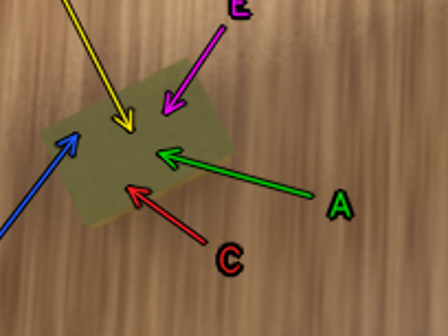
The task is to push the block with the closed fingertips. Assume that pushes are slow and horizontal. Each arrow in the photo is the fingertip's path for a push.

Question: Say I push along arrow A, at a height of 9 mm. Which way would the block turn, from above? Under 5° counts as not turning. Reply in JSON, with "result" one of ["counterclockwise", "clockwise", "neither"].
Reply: {"result": "counterclockwise"}
